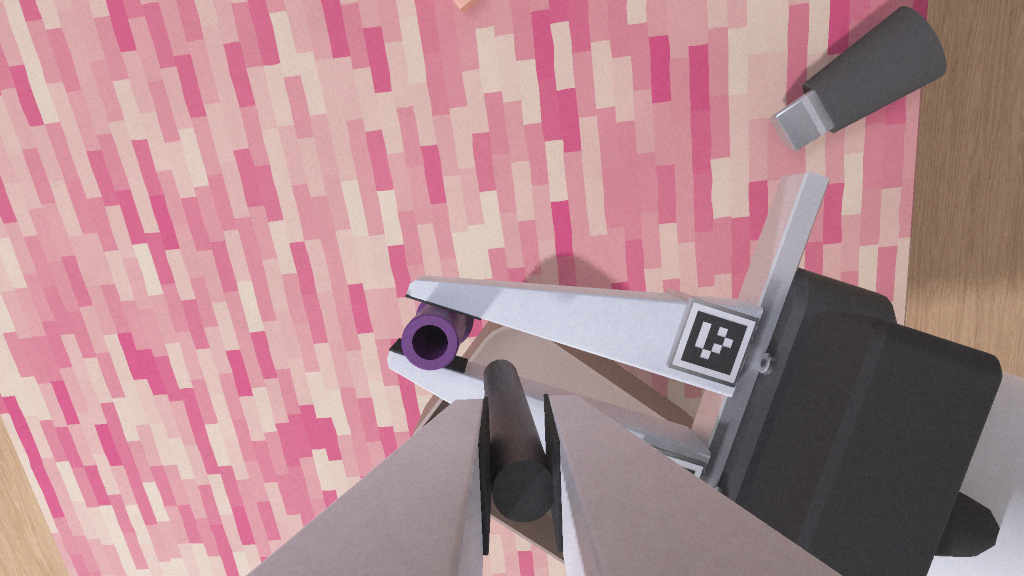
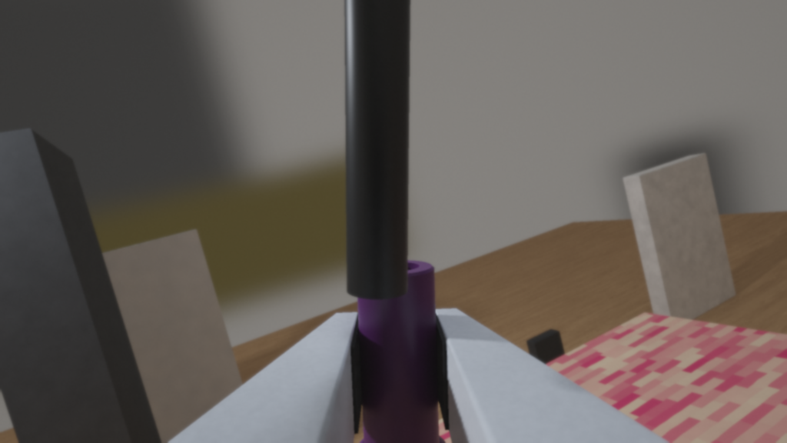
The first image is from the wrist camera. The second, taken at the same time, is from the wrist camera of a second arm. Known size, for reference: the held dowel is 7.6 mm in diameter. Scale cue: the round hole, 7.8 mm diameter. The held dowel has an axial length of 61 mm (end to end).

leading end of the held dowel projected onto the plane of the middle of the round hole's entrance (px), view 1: [500, 375]
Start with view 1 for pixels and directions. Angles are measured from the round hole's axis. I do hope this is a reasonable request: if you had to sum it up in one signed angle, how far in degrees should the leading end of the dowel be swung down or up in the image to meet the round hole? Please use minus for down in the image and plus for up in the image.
+2°
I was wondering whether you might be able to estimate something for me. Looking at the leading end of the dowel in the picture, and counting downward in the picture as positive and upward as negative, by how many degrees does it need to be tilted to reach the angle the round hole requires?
-2°
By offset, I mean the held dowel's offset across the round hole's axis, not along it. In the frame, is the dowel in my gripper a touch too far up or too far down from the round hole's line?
down
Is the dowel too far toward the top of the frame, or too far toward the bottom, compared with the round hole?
Too far toward the bottom
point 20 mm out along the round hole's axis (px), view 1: [416, 363]
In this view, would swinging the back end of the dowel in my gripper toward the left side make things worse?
No
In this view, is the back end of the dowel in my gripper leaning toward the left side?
No
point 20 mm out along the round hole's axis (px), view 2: [390, 140]
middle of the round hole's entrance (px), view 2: [395, 266]
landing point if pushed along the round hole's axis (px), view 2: [377, 293]
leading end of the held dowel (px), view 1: [500, 376]
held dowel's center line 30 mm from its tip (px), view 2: [377, 37]
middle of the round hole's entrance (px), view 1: [429, 342]
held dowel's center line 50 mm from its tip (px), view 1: [517, 459]
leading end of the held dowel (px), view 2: [377, 290]
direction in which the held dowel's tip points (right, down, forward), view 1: [-0.06, -0.08, 0.99]
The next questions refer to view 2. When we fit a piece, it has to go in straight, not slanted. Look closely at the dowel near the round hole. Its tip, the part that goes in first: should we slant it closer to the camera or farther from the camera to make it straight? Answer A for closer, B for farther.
A
